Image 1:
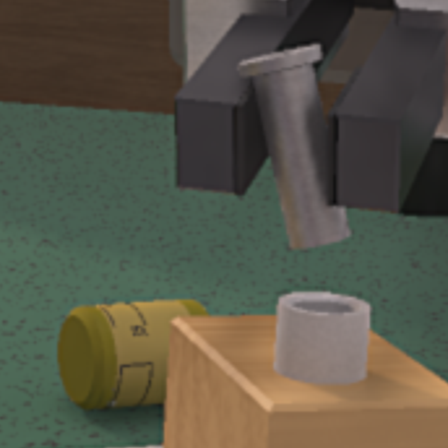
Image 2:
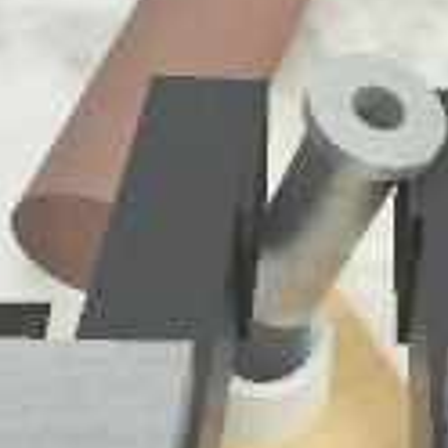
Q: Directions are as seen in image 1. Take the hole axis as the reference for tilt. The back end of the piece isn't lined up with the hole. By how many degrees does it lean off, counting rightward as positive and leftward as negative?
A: -17°
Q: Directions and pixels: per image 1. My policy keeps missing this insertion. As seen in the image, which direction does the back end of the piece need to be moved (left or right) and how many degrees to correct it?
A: Right, 17 degrees
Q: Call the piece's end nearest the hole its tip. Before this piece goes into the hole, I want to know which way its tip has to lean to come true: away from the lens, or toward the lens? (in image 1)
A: Away from the lens
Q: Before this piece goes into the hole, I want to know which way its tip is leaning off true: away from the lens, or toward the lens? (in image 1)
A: Toward the lens
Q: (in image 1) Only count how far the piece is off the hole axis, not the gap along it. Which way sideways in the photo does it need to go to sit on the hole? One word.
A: right
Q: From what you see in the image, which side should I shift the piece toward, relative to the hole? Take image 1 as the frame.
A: The right
